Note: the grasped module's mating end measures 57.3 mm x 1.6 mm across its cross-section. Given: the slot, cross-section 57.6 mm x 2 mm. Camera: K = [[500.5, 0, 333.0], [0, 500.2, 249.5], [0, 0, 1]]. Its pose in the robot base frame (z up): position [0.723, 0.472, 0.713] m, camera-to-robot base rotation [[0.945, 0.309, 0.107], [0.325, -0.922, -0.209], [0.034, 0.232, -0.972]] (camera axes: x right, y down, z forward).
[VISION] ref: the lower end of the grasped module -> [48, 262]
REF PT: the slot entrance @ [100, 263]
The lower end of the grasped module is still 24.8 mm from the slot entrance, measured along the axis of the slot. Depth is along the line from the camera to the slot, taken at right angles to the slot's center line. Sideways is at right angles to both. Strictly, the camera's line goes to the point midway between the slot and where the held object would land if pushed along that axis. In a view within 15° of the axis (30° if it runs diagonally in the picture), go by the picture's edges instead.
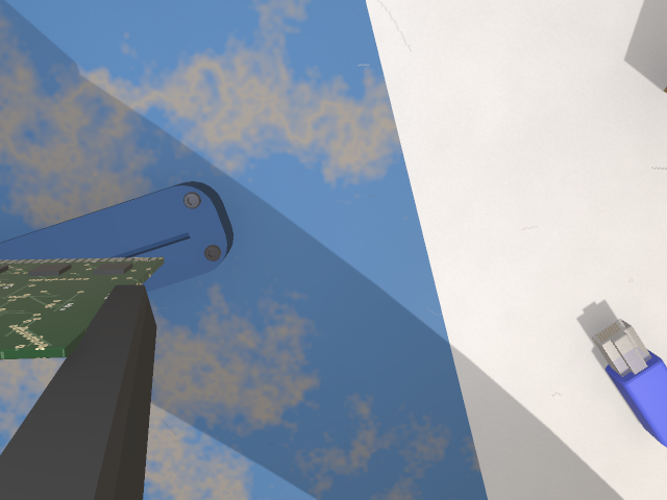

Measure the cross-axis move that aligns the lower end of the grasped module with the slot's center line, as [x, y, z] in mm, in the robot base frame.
[4.1, -6.2, 0.0]

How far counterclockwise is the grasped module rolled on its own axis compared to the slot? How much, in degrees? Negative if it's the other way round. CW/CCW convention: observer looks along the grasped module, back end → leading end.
-18

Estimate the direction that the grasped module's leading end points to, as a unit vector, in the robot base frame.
[-0.04, -0.03, -1.00]

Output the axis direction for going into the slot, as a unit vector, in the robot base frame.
[0.00, 0.00, -1.00]

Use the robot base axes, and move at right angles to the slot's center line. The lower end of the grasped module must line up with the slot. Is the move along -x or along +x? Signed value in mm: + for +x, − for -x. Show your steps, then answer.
Move toward the bottom of the picture ≈ 7.2 mm, along [0.73, -0.68, 0.00]
Move to the far side ≈ 1.7 mm, along [-0.68, -0.73, 0.00]
x: 7.2 × 0.73 + 1.7 × -0.68 = 4.1 mm
So: 4.1

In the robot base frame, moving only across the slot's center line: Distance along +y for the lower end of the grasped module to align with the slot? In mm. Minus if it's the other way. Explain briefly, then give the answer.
Move toward the bottom of the picture ≈ 7.2 mm, along [0.73, -0.68, 0.00]
Move to the far side ≈ 1.7 mm, along [-0.68, -0.73, 0.00]
y: 7.2 × -0.68 + 1.7 × -0.73 = -6.1 mm
So: -6.1

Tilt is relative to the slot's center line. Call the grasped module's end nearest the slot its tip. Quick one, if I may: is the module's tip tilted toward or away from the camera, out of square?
Away

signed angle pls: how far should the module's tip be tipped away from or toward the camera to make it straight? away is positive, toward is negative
-3°

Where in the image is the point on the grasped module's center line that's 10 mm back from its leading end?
[27, 272]

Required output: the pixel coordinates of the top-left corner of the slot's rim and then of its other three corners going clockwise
[12, 288], [186, 232], [188, 238], [15, 294]

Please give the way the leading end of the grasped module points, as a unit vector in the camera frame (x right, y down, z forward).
[-0.08, -0.22, 0.97]

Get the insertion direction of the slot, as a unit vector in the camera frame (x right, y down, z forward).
[-0.03, -0.23, 0.97]

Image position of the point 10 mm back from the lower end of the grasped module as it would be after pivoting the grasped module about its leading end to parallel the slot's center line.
[26, 272]

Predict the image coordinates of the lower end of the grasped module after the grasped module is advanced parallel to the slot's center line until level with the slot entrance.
[91, 240]
